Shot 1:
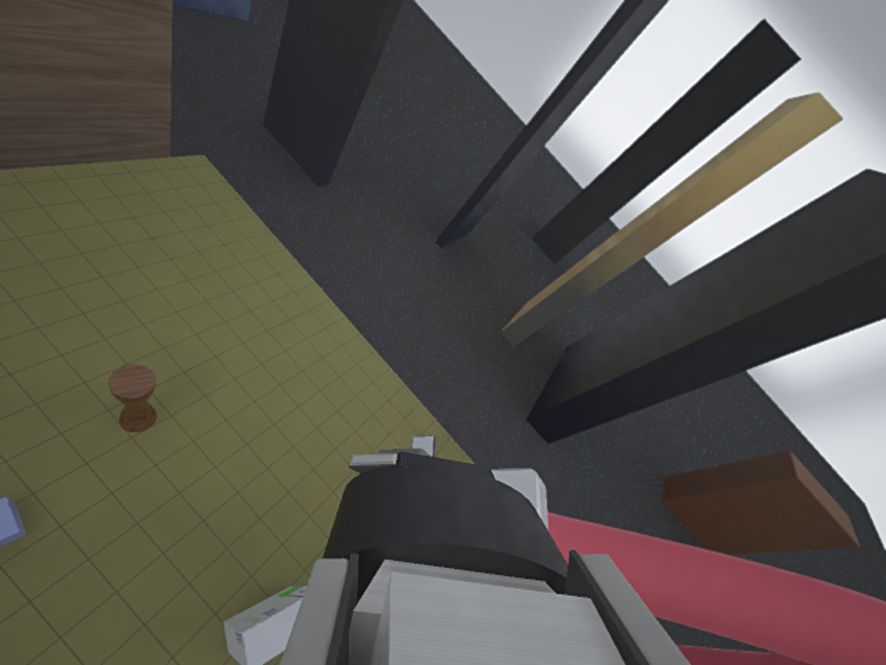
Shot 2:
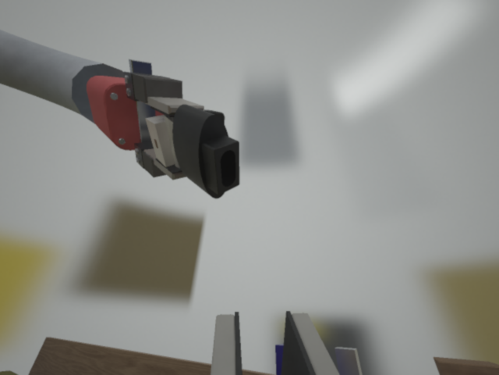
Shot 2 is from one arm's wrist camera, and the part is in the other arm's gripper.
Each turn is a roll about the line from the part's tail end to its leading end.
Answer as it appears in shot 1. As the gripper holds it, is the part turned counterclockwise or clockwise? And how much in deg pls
10° clockwise
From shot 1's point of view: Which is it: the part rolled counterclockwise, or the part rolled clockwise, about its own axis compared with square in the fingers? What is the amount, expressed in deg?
10° clockwise
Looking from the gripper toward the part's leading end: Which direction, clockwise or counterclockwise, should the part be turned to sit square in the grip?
counterclockwise
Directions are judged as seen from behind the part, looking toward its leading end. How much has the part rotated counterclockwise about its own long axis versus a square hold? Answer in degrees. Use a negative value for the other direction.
-10
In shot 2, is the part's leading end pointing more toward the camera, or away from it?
toward
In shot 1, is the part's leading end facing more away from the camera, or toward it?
away
